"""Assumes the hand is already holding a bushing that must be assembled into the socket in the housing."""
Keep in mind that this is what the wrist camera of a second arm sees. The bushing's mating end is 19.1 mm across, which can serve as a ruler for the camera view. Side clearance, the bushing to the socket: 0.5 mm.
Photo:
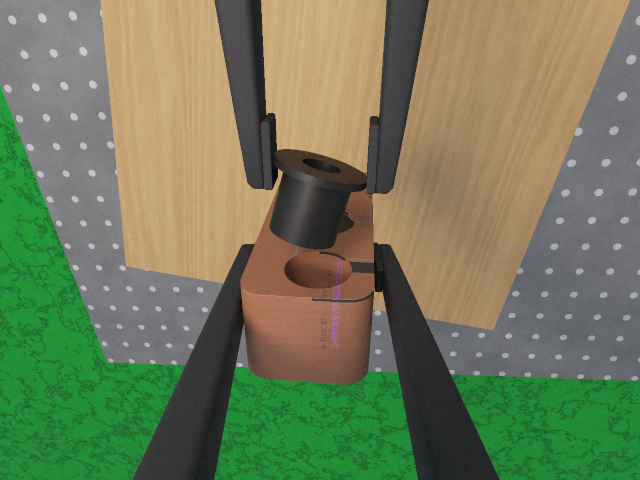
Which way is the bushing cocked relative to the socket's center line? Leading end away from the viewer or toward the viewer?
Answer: Toward
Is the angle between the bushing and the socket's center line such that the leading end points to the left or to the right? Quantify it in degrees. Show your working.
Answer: Leading end at (302, 233)
20 mm back along its center line: (321, 166)
If it were straight, that would be at (301, 165)
The difference has a component of 20.5 px to the right
At about 3.81 px/mm, that's 20.5 / 3.81 = 5.4 mm
Its rear end leans asin(5.4 / 20) = 16° that way, so its leading end points to the left
Answer: 16° left
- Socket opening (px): (318, 268)
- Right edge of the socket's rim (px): (352, 268)
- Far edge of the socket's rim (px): (317, 251)
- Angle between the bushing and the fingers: 17°
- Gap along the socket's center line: 12.3 mm
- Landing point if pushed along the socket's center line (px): (302, 269)
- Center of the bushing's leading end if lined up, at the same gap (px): (318, 232)
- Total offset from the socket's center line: 4.5 mm
